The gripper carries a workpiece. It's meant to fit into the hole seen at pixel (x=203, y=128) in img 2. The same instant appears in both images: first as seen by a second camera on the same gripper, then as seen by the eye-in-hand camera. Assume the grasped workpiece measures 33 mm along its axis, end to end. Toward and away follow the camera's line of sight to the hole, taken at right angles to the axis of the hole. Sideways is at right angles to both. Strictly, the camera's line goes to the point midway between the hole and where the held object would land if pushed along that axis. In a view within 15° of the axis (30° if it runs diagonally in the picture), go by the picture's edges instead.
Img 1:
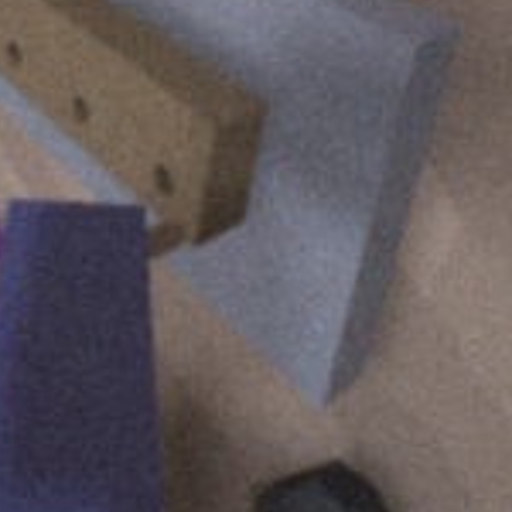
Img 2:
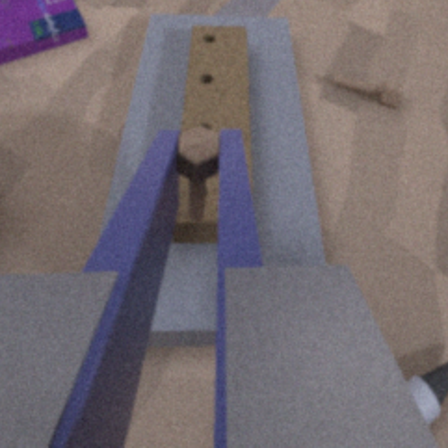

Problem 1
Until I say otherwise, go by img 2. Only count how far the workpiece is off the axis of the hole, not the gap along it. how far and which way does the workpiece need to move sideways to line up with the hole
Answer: 2.4 mm right
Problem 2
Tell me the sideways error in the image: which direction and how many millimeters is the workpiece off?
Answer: Left, 2.4 mm
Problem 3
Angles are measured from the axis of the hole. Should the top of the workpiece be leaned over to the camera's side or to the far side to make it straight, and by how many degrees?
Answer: To the camera's side, 4 degrees.
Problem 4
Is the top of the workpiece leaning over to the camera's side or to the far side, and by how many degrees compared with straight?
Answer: To the far side, 4 degrees.
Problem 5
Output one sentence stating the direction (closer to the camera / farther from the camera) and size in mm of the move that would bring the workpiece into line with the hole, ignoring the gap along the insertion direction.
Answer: Move it 37.3 mm farther from the camera.
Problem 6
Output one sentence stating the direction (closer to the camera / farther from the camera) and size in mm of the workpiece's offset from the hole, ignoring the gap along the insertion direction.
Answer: The workpiece is 37.3 mm closer to the camera.
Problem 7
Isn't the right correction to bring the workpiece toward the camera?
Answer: No
